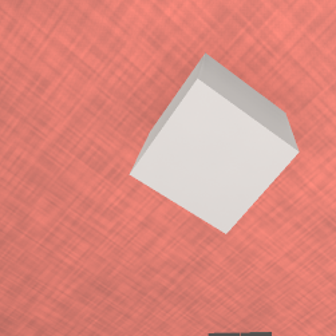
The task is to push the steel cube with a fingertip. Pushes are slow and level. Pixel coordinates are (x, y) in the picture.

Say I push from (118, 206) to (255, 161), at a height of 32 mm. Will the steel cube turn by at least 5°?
Yes.
